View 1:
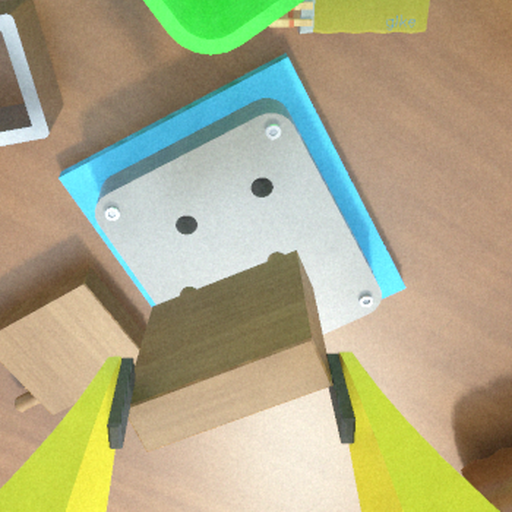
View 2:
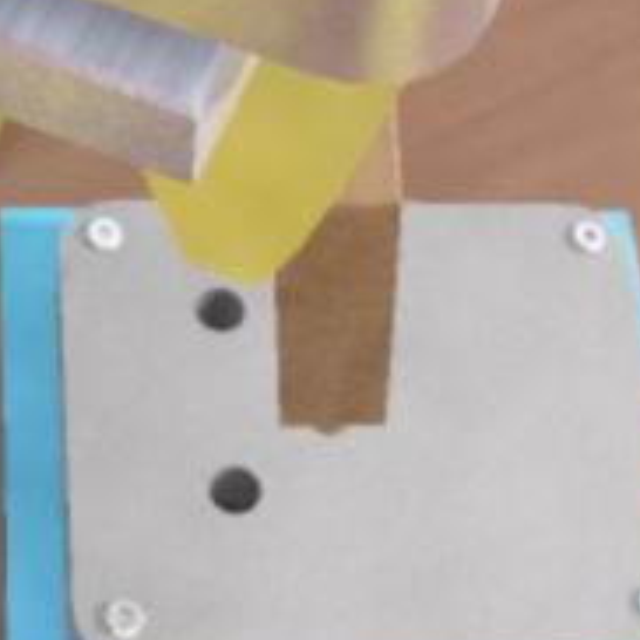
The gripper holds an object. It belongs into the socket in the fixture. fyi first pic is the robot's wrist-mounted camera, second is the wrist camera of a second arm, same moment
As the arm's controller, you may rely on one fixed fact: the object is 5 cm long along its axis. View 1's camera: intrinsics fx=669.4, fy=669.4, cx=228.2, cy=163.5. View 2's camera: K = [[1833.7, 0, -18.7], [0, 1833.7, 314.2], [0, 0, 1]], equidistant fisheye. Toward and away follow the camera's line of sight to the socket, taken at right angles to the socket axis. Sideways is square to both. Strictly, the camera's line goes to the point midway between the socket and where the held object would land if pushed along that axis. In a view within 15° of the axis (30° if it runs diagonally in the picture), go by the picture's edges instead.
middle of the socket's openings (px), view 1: (223, 206)
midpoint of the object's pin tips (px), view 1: (233, 277)
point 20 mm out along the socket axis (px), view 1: (227, 243)
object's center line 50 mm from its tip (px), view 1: (226, 396)
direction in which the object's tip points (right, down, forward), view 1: [0.03, -0.26, 0.96]
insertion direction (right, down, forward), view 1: [-0.05, -0.41, 0.91]
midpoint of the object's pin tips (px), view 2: (327, 315)
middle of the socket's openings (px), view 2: (227, 397)
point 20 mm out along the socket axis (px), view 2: (252, 313)
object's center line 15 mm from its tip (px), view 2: (327, 241)
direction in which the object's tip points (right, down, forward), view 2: [0.16, 0.49, 0.86]
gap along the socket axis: 23.8 mm
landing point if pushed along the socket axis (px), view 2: (290, 415)
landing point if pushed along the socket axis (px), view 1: (228, 230)
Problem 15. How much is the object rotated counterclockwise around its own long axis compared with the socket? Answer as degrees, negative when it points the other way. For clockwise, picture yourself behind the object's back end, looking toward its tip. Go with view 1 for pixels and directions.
-4
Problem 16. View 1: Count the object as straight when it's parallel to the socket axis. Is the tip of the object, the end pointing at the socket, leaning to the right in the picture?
Yes
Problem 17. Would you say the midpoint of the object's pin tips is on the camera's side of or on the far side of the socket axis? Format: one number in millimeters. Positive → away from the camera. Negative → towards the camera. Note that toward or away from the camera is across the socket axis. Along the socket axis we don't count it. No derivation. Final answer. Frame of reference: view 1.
7.7
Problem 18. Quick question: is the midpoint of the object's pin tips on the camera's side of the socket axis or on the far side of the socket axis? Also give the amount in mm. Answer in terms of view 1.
far side, 7.7 mm
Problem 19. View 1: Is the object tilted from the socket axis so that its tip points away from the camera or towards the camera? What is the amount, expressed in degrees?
away, 9 deg
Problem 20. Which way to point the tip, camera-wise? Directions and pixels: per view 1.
Toward the camera.
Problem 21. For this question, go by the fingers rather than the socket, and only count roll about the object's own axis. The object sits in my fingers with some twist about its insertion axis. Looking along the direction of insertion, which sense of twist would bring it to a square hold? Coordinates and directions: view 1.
Clockwise
